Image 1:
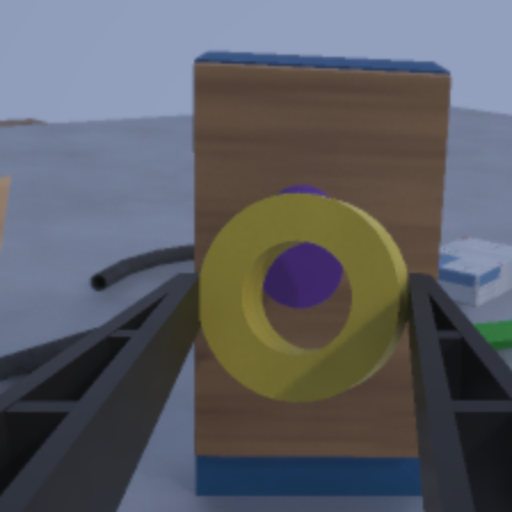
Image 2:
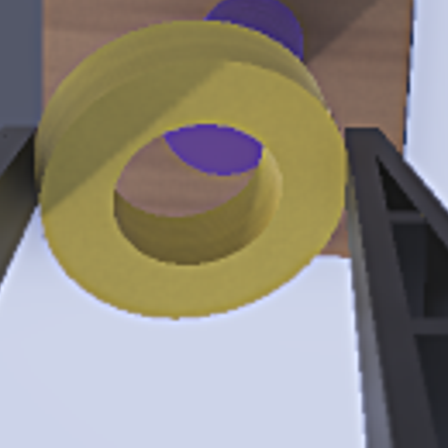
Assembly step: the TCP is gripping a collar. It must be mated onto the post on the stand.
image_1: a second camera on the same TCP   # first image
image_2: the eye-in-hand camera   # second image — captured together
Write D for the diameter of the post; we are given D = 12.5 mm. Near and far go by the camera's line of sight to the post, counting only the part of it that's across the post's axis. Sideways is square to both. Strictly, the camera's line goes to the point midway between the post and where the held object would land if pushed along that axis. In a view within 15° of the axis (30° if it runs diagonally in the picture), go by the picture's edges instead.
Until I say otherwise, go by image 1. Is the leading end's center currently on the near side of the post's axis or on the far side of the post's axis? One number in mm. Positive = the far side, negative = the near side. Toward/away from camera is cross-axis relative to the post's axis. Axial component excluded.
0.2
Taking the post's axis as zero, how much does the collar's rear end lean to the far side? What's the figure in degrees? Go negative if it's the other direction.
-16
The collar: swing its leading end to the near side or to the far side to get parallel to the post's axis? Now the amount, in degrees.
16° to the near side
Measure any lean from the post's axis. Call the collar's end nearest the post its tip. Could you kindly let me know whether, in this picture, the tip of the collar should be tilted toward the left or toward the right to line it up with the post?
The tip should be tilted toward the left.
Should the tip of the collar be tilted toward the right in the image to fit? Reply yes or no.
no
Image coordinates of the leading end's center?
(313, 295)
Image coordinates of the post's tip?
(299, 267)
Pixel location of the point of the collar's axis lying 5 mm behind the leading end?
(302, 296)
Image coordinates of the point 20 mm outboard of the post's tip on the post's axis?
(298, 311)
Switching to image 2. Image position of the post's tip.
(222, 114)
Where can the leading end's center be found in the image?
(184, 150)
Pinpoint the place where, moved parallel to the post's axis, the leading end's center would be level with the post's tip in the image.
(202, 111)
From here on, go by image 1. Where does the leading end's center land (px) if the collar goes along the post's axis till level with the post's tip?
(313, 269)
